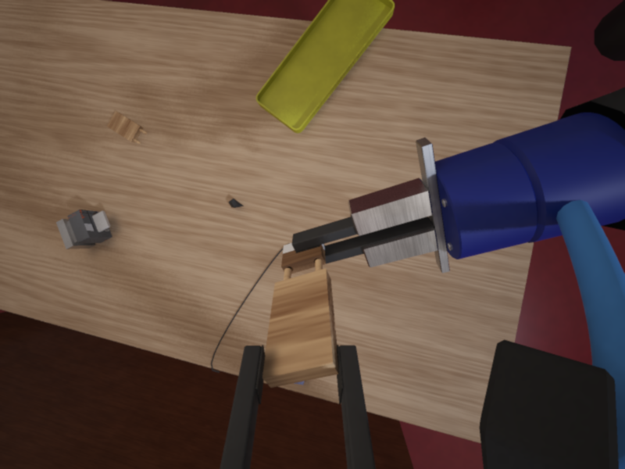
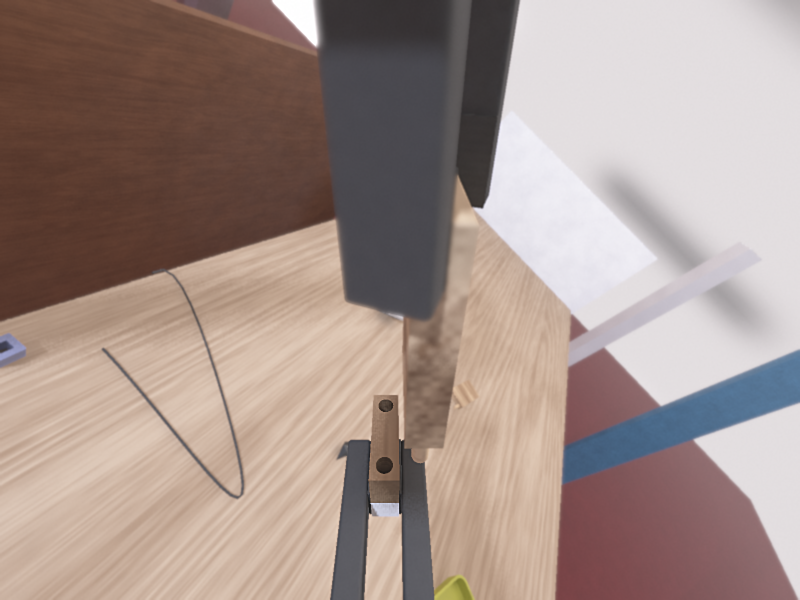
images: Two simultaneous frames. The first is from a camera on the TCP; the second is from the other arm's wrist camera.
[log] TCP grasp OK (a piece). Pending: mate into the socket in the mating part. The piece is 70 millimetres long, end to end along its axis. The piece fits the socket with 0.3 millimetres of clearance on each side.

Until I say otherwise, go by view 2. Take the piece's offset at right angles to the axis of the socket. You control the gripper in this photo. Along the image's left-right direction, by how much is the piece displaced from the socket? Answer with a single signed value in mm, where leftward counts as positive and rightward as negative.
-9.8 mm
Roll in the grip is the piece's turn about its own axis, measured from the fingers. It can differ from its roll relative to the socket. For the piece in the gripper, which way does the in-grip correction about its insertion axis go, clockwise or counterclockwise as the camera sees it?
clockwise
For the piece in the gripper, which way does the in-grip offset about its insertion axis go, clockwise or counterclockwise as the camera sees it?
counterclockwise
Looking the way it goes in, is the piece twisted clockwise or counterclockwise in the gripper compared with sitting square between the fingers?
It's twisted counterclockwise in the gripper.
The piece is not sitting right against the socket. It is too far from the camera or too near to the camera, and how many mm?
Too near to the camera, by 3.6 mm.
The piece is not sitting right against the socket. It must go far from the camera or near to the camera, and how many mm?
Far from the camera, by 3.6 mm.
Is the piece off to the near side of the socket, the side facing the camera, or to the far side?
near
